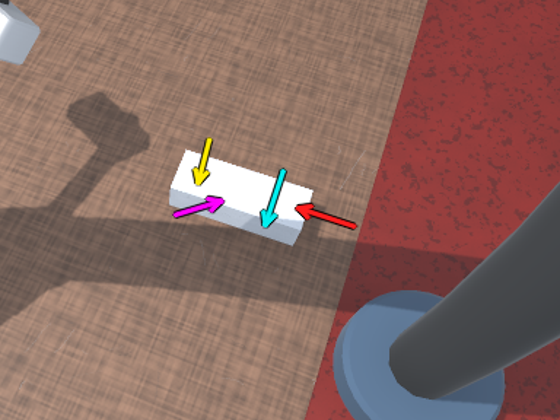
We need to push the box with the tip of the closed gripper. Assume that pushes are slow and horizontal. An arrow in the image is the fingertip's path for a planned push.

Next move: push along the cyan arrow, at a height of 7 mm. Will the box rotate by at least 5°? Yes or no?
Yes
